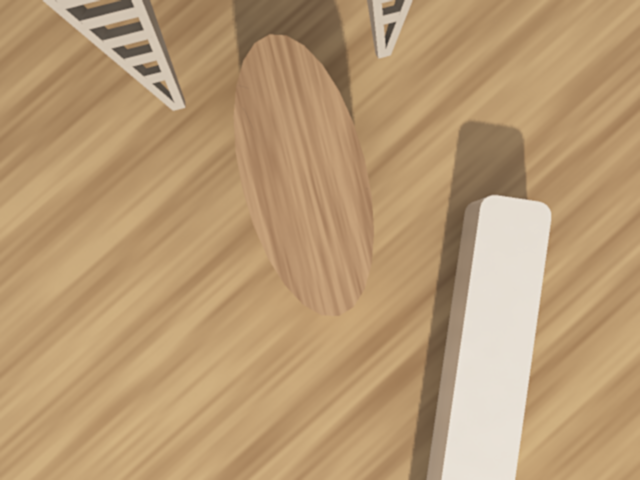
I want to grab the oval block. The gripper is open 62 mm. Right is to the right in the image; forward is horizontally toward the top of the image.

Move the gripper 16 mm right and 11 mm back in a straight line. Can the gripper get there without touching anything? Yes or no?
Yes
